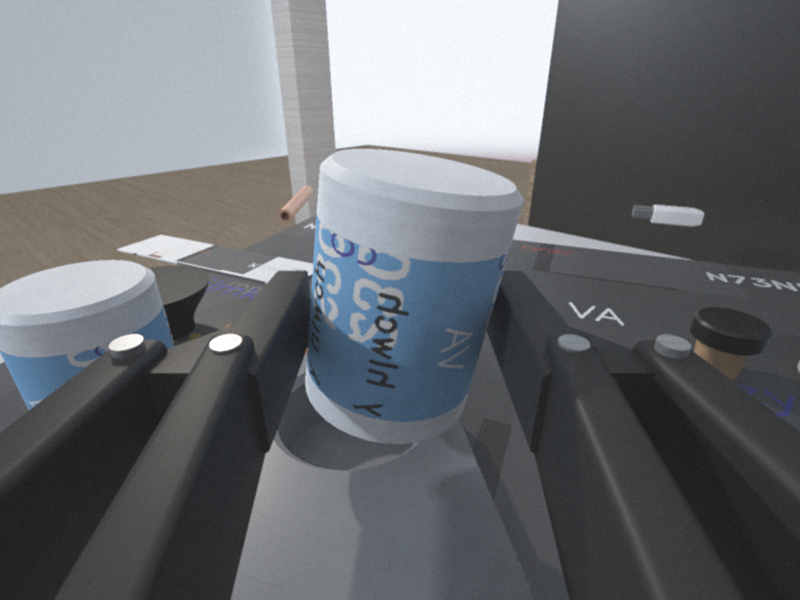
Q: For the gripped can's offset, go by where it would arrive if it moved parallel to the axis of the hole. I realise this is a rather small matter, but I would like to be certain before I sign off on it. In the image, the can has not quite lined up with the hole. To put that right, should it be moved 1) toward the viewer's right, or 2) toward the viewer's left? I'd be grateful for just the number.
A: 2
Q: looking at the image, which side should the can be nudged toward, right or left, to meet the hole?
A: left
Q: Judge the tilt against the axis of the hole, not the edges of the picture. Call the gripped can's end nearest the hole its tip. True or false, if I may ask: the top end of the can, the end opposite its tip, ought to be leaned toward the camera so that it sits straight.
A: False
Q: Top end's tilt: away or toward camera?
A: toward
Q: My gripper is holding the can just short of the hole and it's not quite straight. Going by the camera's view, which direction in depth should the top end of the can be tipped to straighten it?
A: Away from the camera
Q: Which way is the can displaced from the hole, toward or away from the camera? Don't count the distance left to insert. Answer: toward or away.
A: toward
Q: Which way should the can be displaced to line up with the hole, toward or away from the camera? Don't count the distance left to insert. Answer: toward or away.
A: away
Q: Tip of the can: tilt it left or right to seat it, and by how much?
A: Right by 9°
